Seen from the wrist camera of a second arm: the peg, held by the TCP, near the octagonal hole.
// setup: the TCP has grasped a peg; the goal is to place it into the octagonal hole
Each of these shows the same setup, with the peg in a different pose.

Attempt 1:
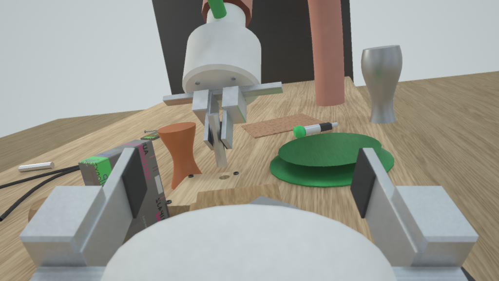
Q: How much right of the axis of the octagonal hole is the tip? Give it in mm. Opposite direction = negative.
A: 0

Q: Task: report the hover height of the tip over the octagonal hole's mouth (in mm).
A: 12 mm

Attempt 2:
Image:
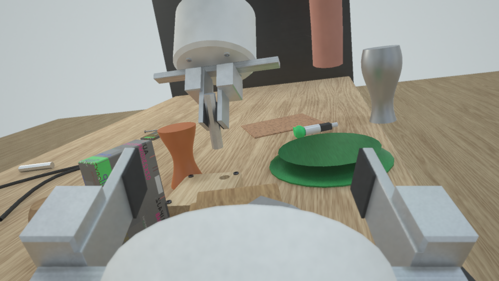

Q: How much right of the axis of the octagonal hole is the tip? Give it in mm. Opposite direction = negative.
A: -1

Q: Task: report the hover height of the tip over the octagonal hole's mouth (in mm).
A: 30 mm

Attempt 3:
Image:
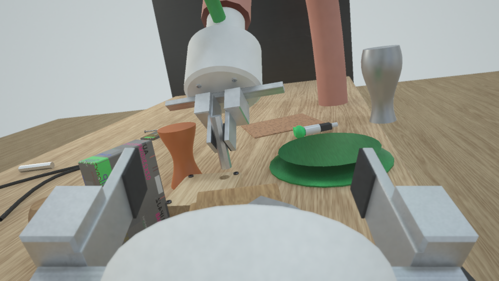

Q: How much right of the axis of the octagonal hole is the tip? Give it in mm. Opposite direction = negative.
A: 3

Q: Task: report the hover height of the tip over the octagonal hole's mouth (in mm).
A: 10 mm

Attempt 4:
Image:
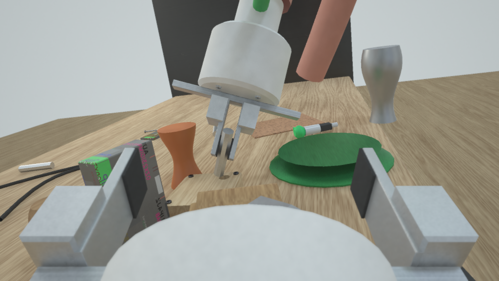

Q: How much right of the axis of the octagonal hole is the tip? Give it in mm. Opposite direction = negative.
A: -4

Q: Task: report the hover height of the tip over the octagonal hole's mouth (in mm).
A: 4 mm

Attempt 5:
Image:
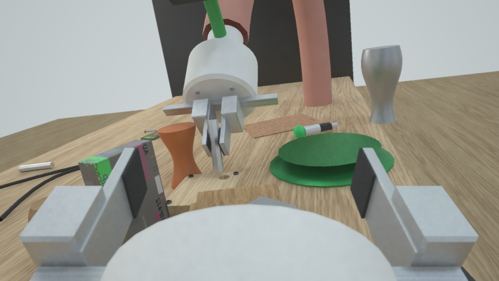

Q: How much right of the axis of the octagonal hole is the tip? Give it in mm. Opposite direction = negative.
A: -4

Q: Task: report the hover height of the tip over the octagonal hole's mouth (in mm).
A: 5 mm

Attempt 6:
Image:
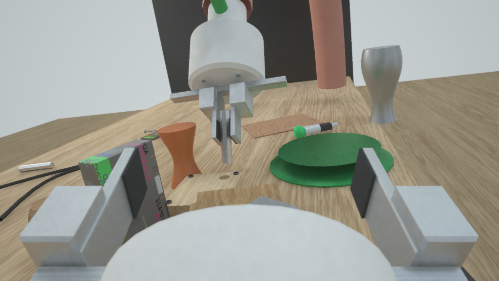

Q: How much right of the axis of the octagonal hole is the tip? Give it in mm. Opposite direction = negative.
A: 5

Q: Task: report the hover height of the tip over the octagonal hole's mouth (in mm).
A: 11 mm

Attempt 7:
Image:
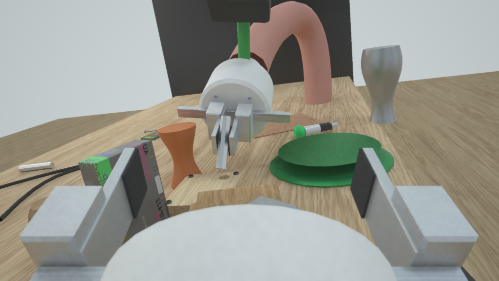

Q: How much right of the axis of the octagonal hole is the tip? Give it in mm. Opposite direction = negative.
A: -2

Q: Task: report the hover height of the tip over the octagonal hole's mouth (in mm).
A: 10 mm

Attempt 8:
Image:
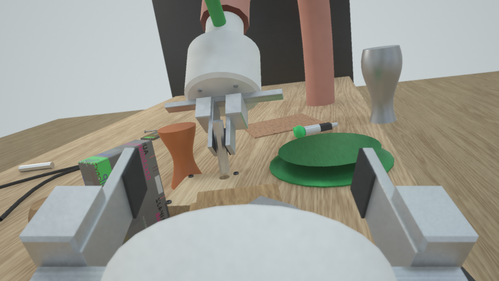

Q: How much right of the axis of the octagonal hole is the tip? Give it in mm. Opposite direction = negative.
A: 2

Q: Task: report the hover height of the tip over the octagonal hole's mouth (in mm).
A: 4 mm
